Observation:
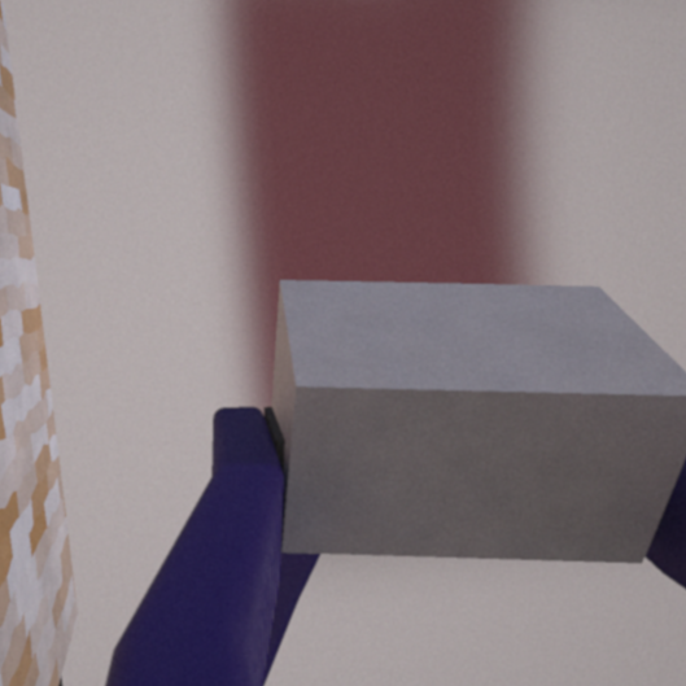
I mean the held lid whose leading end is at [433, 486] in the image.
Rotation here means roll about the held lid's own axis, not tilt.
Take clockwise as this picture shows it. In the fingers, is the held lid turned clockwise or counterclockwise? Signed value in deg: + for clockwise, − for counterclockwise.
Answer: 5

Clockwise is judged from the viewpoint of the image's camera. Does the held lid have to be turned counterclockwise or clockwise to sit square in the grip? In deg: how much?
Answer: 5 degrees counterclockwise

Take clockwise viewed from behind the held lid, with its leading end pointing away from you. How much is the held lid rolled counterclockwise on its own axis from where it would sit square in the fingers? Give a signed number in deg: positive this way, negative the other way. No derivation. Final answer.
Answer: -5
